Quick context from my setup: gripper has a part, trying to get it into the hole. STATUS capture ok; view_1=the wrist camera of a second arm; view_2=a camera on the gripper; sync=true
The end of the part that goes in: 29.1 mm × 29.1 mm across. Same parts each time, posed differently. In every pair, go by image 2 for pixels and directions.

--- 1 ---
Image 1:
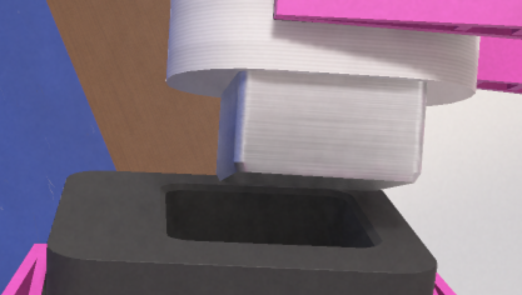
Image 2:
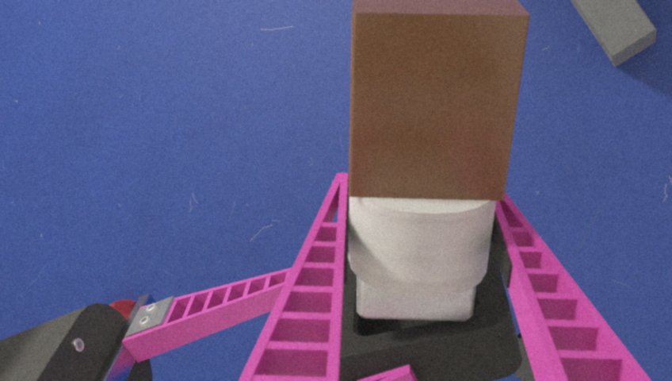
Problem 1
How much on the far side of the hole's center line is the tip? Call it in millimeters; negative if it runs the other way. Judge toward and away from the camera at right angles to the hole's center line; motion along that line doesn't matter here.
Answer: -7

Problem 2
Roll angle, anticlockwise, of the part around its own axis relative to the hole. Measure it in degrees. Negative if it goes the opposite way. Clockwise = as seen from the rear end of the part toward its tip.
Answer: 1
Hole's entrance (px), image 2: (413, 287)
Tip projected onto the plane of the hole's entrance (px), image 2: (416, 302)
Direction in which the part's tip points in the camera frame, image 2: [-0.01, 0.88, 0.47]

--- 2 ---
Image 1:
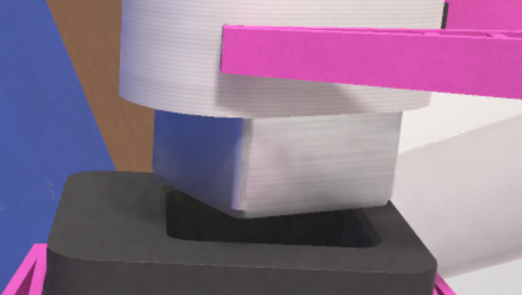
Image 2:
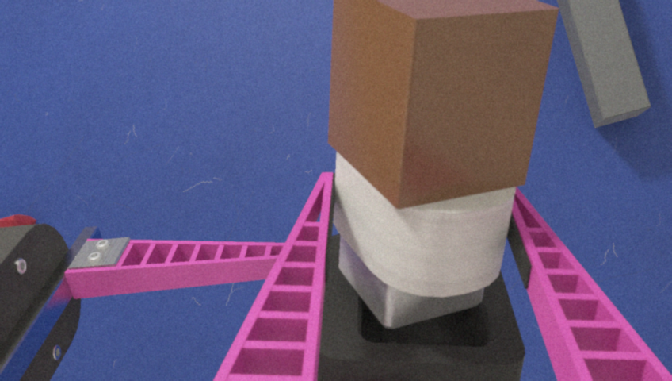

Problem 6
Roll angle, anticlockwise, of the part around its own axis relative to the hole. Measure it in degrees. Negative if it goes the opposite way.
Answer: 26
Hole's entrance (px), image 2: (421, 302)
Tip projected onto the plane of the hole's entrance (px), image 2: (406, 301)
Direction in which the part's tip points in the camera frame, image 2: [-0.04, 0.88, 0.47]

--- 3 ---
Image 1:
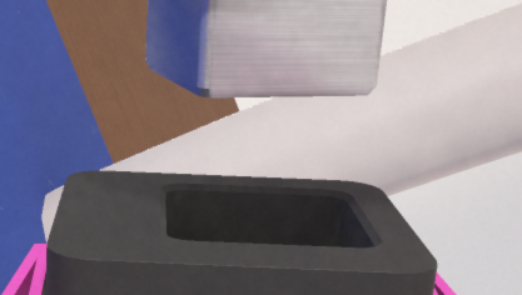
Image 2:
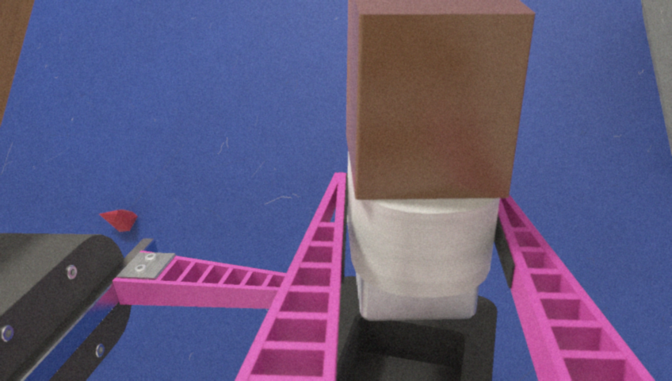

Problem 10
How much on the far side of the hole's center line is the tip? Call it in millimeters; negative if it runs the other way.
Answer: 3

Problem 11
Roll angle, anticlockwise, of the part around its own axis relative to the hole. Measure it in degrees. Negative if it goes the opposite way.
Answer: 17
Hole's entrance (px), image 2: (403, 356)
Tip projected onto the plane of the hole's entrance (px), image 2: (406, 349)
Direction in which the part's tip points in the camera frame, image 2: [-0.01, 0.88, 0.47]

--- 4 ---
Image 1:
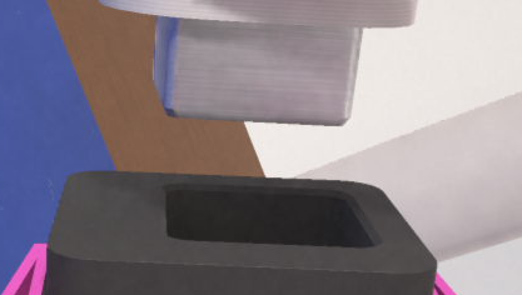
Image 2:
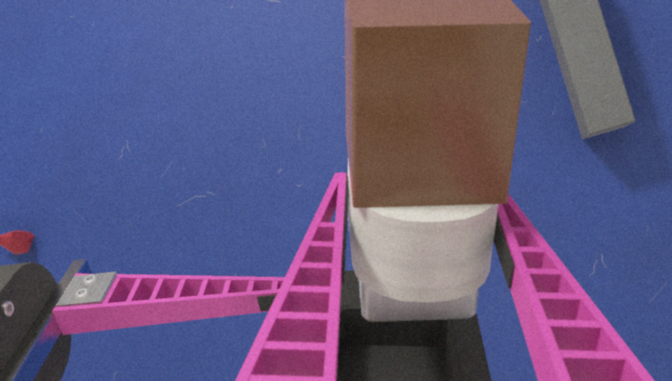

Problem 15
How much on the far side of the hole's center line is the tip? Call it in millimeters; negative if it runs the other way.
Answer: 5

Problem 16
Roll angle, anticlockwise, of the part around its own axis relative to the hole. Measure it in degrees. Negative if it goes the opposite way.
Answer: 4
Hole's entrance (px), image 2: (395, 344)
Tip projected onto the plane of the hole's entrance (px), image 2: (409, 334)
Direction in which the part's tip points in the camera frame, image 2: [0.01, 0.86, 0.51]

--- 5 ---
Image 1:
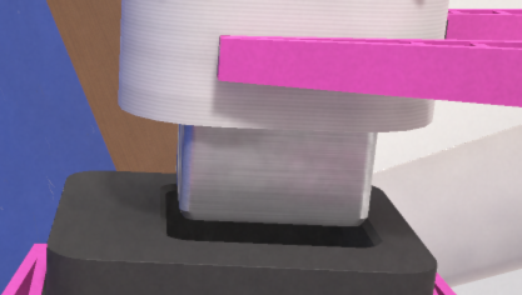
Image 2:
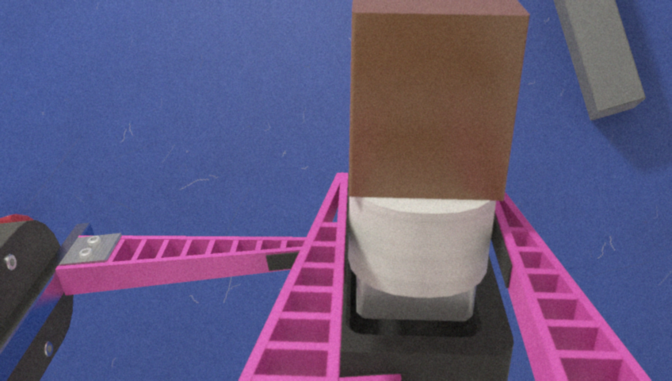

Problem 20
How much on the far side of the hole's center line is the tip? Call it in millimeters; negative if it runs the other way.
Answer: 0

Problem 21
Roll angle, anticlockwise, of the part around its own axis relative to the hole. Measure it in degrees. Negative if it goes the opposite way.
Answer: 0
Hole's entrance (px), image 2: (410, 293)
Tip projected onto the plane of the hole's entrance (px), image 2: (410, 293)
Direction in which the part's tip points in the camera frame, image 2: [-0.01, 0.88, 0.47]

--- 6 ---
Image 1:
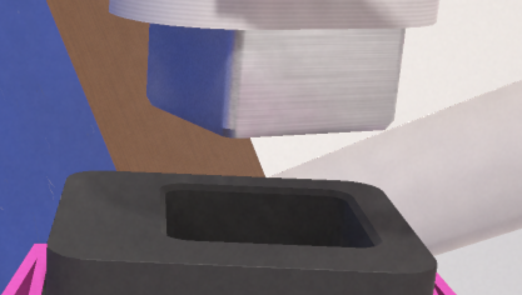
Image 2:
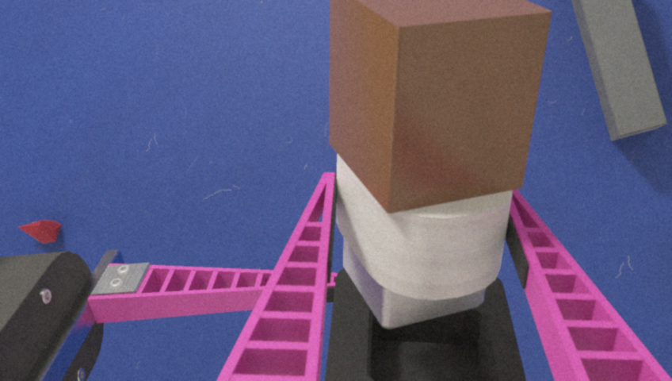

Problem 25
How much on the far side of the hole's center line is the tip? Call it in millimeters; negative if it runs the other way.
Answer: 1

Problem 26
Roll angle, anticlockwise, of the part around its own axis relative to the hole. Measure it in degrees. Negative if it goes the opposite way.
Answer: 24
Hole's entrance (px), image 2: (429, 341)
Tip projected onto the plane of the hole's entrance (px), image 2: (406, 335)
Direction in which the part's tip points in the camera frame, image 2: [-0.01, 0.87, 0.49]
